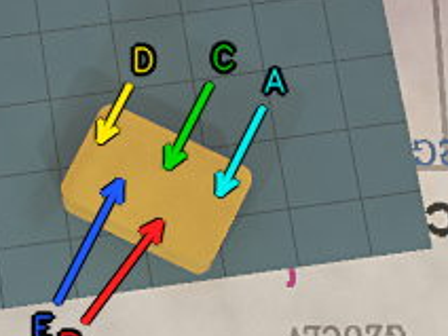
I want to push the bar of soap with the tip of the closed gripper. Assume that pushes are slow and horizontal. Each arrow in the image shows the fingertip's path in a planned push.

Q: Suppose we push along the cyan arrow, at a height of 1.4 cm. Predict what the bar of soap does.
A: It slides, and turns clockwise by about 20° (seen from above).
